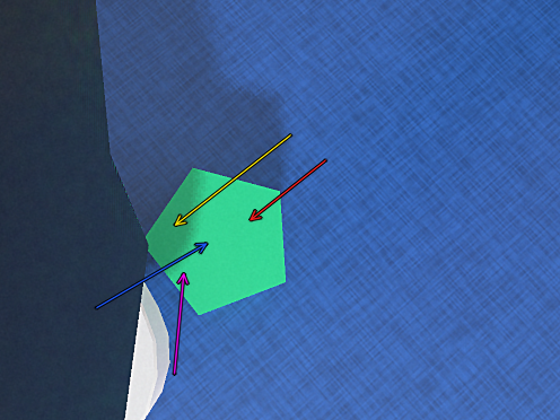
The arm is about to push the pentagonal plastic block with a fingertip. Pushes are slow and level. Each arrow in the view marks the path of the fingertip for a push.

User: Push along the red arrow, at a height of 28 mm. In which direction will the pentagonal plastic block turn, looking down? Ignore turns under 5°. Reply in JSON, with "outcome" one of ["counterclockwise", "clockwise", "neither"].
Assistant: {"outcome": "neither"}
